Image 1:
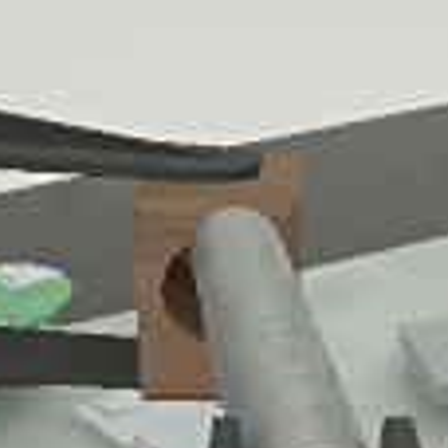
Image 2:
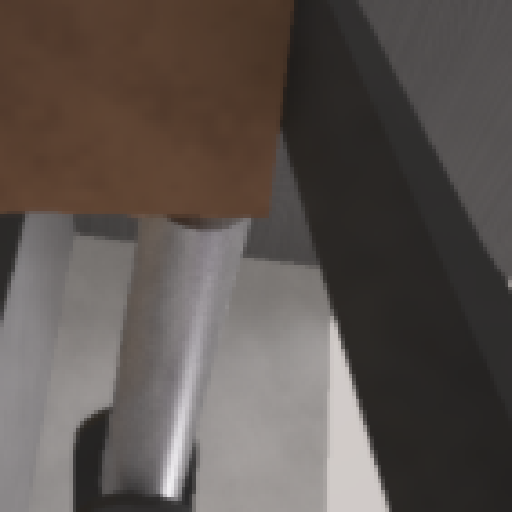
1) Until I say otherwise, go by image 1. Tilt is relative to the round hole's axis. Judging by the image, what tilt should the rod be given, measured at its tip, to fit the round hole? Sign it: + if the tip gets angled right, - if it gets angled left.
8°

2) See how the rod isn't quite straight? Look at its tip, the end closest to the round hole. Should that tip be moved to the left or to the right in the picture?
Right

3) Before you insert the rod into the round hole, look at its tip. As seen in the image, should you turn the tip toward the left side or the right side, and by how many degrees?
The right side, 8 degrees

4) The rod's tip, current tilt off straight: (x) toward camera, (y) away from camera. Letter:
x

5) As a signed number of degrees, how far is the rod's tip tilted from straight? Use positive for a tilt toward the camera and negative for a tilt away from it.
+3°

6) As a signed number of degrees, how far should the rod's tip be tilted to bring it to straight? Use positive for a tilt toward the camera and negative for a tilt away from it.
-3°

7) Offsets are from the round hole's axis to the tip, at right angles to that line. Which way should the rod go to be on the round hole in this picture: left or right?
left

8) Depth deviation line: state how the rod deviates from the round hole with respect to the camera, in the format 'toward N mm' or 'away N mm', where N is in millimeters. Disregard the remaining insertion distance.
toward 10 mm

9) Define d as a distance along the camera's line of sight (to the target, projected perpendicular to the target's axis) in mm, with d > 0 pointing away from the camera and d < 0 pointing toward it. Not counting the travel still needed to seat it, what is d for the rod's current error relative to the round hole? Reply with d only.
-10
